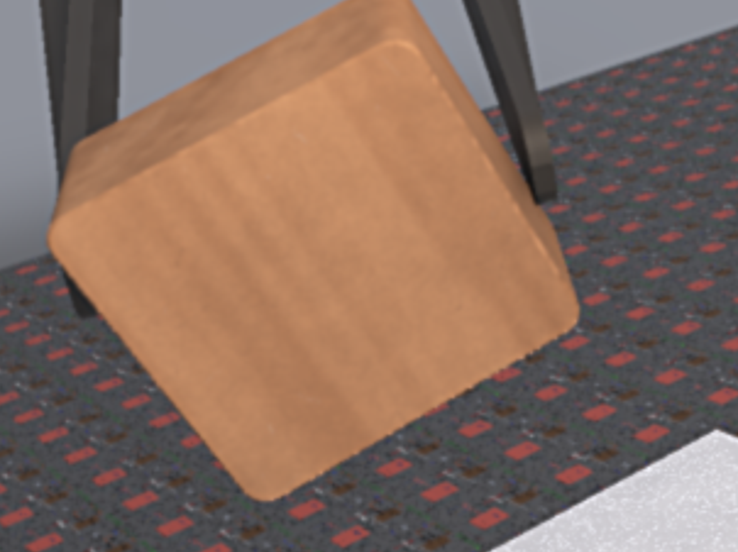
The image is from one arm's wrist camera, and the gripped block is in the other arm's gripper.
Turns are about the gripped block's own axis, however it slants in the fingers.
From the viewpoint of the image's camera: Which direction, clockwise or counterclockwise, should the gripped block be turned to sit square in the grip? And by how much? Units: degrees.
19° clockwise
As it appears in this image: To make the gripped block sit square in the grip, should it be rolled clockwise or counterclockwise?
clockwise
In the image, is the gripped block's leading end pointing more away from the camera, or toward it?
toward
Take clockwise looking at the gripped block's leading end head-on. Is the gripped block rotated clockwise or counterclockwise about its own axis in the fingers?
counterclockwise
